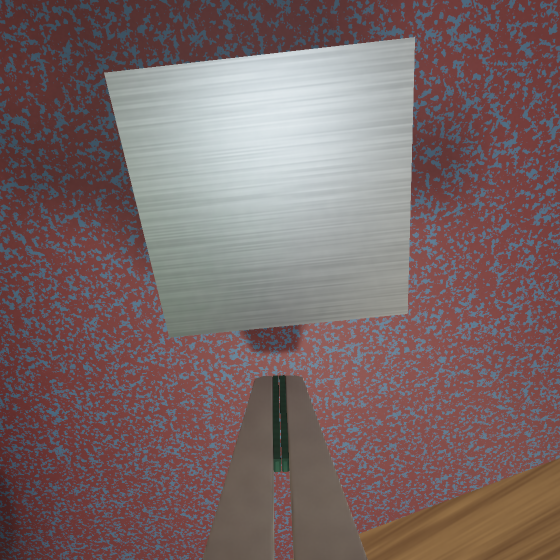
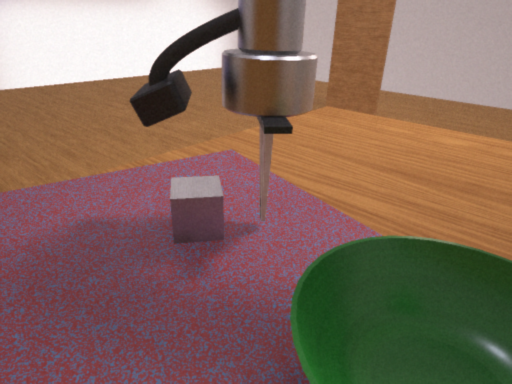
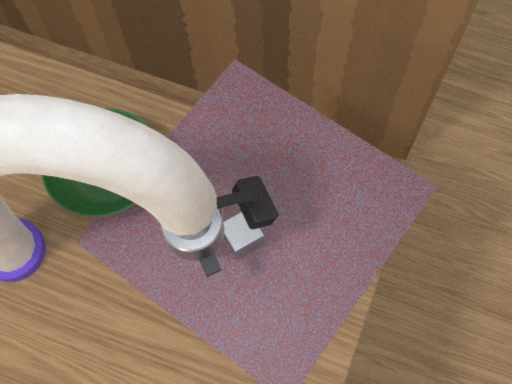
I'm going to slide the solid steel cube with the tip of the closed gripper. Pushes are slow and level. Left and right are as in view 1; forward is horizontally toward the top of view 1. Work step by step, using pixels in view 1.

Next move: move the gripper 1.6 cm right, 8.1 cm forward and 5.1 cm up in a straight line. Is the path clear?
Path of the gripper's tip: [278, 380] to [429, 66]
Height above the table: 1.0 cm to 6.0 cm
After 4.5 cm, a finger hits the solid steel cube at [278, 325].
Answer: No.
